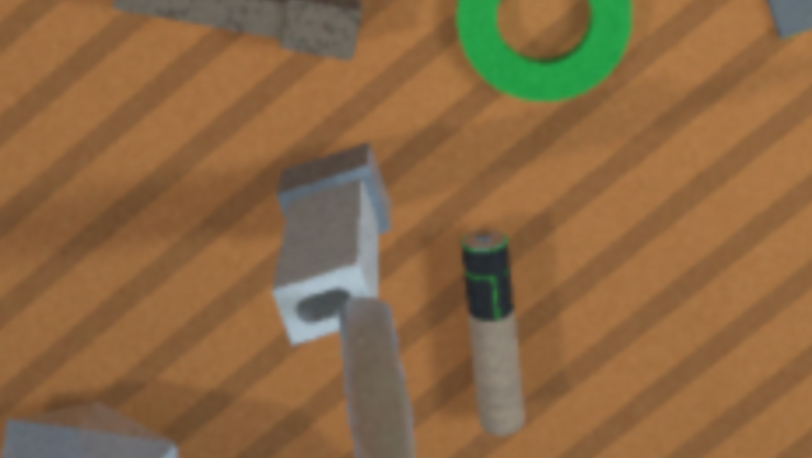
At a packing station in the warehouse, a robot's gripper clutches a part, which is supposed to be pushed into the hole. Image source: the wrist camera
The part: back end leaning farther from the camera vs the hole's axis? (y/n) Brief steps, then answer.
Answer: Leading end at (363, 303)
30 mm back along its center line: (375, 387)
If it were straight, that would be at (359, 406)
The difference has a component of 19.3 px closer to the camera
At about 6.01 px/mm, that's 19.3 / 6.01 = 3.2 mm
Its back end leans asin(3.2 / 30) = 6° that way, so its leading end points farther from the camera
Answer: no

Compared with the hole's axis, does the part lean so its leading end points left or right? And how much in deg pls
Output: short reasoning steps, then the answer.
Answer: Leading end at (363, 303)
30 mm back along its center line: (375, 387)
If it were straight, that would be at (359, 406)
The difference has a component of 14.9 px right
At about 6.39 px/mm, that's 14.9 / 6.39 = 2.3 mm
Its back end leans asin(2.3 / 30) = 4° that way, so its leading end points left
Answer: 4° left

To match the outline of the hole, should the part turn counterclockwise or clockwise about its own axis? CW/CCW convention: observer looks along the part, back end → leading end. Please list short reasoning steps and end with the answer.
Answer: Across its leading end, its midline runs from (347, 304) to (378, 302)
Matched to the hole, that would run from (348, 309) to (377, 297)
So it's rolled about 19° clockwise
Answer: counterclockwise

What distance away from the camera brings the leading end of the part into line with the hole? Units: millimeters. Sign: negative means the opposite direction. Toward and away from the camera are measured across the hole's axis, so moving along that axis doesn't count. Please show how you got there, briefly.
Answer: Leading end at (363, 303), hole at (324, 305)
Gap along the axis ≈ 0.6 mm
Pushed straight in, it lands at (363, 301)
Its miss has a component of 6.7 px closer to the camera
Scale that way ≈ 5.16 px/mm
Offset = 6.7 / 5.16 = 1.3 mm
Answer: 1.3
